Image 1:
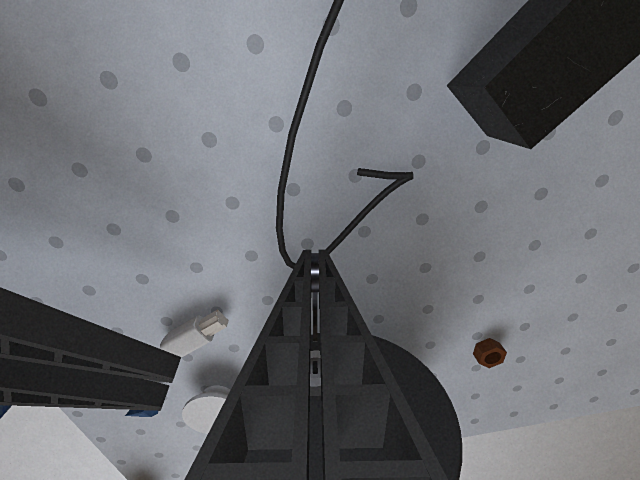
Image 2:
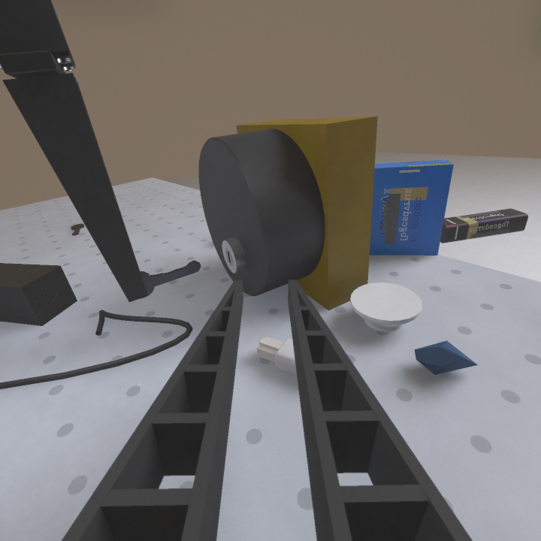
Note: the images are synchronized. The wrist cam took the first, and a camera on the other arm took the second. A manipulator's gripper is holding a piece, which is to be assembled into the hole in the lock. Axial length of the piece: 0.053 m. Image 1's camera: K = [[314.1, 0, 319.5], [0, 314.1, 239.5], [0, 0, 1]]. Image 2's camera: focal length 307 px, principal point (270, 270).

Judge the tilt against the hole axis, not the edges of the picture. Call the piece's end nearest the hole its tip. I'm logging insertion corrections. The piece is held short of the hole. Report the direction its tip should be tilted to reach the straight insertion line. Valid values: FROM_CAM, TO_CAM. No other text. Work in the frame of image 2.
FROM_CAM

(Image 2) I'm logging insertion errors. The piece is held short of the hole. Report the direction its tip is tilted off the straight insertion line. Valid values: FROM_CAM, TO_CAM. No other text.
TO_CAM

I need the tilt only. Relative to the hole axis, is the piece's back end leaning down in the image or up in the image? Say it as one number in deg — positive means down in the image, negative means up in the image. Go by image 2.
1

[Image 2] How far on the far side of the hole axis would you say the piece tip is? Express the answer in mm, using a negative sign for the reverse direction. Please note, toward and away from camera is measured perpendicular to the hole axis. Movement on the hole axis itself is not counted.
0.8

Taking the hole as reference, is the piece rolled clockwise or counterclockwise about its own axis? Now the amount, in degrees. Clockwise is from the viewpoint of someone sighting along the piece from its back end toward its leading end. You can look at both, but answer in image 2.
clockwise, 2 deg

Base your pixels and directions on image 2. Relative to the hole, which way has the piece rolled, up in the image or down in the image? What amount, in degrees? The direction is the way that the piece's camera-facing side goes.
down, 2 deg

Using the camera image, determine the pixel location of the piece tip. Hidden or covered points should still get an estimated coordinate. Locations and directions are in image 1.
(315, 340)

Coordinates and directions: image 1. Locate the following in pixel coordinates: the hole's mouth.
(315, 367)

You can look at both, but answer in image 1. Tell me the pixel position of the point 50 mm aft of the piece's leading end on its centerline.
(314, 259)

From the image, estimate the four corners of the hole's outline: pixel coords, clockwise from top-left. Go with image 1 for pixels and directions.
(312, 361), (317, 360), (318, 373), (312, 374)

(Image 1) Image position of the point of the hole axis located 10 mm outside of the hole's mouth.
(314, 355)

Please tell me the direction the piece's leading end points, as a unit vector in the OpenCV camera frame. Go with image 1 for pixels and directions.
[0.00, 0.91, 0.42]

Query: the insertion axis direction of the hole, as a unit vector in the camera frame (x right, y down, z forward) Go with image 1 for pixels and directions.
[0.04, 0.89, 0.46]

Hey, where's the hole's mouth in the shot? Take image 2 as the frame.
(229, 256)

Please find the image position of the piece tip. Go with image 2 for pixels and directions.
(200, 264)

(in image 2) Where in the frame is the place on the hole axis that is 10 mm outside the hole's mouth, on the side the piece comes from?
(216, 260)

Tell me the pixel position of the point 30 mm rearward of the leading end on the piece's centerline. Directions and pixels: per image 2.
(158, 278)

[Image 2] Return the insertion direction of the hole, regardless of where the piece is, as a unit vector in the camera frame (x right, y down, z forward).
[0.86, -0.31, 0.40]

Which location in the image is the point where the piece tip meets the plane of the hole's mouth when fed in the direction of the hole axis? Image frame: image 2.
(228, 255)

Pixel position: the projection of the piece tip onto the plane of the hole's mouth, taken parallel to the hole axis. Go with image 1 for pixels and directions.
(317, 368)

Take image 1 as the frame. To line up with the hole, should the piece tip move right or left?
left

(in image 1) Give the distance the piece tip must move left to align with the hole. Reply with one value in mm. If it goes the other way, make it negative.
1.2
